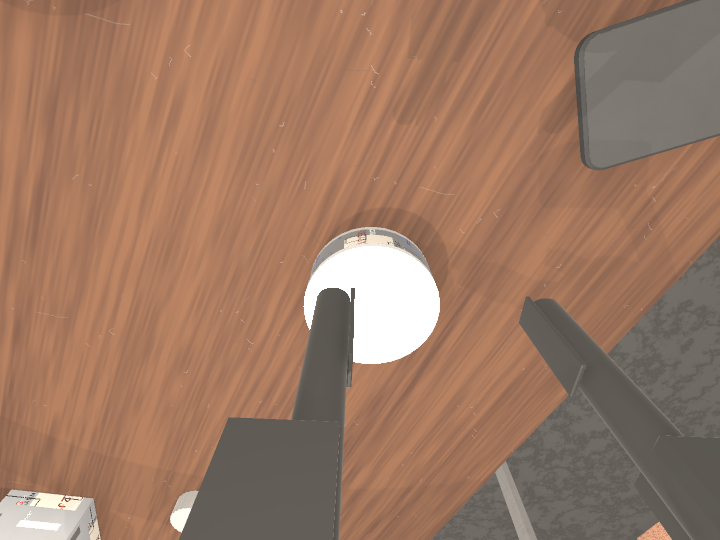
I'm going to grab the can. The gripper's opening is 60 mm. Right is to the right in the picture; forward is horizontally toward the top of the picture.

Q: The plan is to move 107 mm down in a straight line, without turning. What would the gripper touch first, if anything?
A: Nothing
